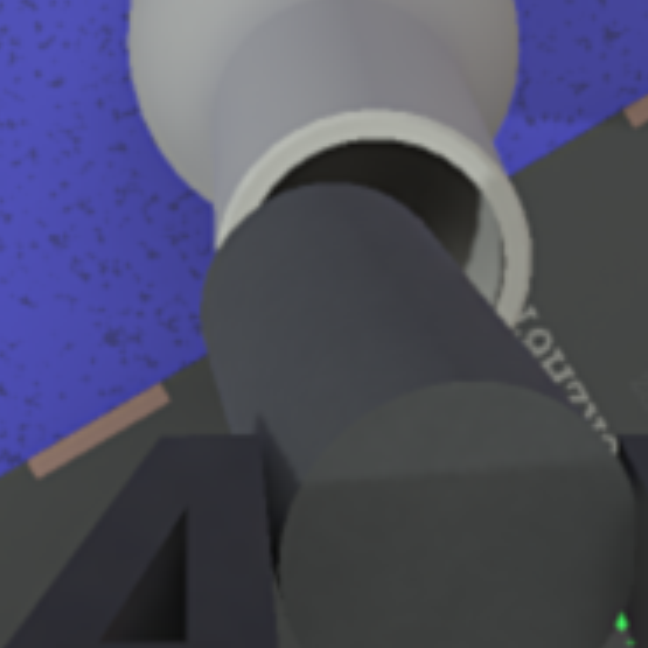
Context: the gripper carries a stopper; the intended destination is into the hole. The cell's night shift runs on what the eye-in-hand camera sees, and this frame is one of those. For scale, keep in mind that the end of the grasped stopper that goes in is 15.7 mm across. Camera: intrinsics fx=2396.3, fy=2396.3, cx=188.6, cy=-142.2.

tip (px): [325, 305]
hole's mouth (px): [374, 264]
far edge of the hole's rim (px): [398, 386]
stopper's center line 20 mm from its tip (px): [402, 447]
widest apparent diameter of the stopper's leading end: 254 px
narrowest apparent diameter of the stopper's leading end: 236 px
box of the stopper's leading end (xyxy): [200, 183, 450, 425]
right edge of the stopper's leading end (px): [448, 276]
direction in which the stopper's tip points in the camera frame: [-0.13, -0.17, 0.98]
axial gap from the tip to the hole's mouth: 11.3 mm
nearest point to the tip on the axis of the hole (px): [389, 329]
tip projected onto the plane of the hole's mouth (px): [315, 242]
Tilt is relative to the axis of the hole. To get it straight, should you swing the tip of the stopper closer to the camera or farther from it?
farther
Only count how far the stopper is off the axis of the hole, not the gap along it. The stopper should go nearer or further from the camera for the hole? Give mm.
Further, 2.1 mm.
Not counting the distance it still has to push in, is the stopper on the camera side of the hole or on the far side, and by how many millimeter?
On the camera side, 2.1 mm.
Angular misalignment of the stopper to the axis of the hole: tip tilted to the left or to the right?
left
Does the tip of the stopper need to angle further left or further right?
Further right
